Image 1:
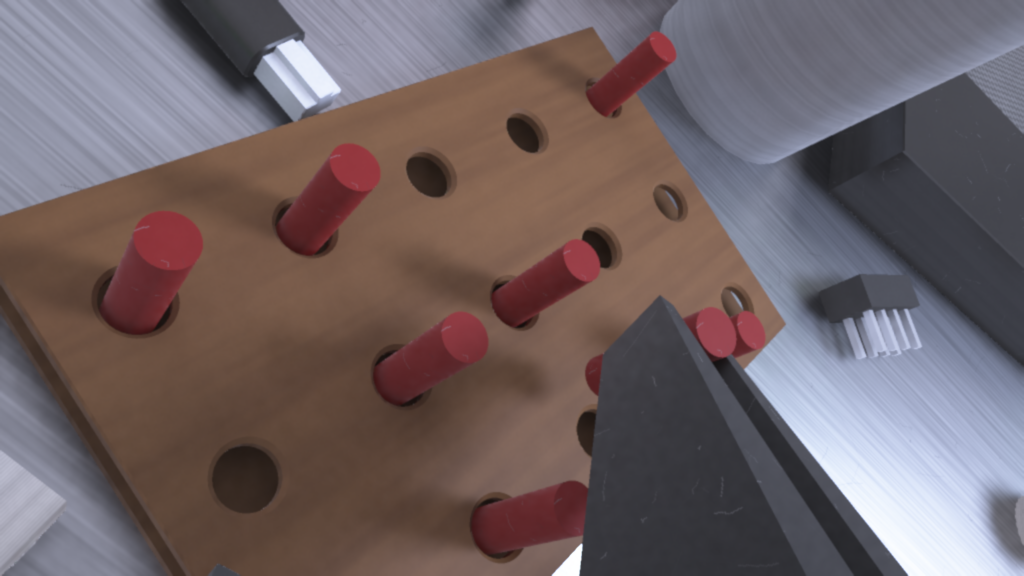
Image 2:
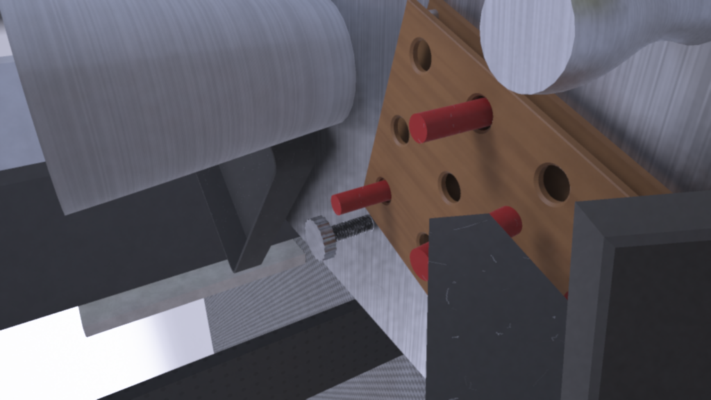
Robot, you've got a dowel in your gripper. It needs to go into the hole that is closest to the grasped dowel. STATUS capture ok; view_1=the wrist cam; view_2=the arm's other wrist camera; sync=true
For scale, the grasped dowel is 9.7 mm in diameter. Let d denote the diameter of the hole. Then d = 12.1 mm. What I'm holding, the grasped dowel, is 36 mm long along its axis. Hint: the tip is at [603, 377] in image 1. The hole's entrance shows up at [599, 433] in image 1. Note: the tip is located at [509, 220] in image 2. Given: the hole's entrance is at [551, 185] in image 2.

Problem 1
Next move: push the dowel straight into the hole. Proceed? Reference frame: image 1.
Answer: Not yet. Swing the dowel's back end 5 degrees away from the viewer, pivoting on its tip. Move the dowel 11 mm toward the bottom of the picture and 3 mm away from the viewer. Then push it straight in.
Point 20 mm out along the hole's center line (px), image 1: [658, 412]
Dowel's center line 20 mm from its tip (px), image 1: [660, 354]
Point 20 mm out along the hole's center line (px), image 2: [501, 202]
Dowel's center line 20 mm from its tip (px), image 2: [463, 243]
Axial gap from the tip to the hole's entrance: 11 mm
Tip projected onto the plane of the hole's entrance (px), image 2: [535, 211]
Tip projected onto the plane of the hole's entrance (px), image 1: [572, 390]
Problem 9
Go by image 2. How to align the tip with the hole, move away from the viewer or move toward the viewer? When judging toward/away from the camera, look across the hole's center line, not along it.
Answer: Toward
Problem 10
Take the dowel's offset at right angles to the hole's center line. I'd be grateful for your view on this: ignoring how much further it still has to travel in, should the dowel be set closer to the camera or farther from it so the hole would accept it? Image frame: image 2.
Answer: closer
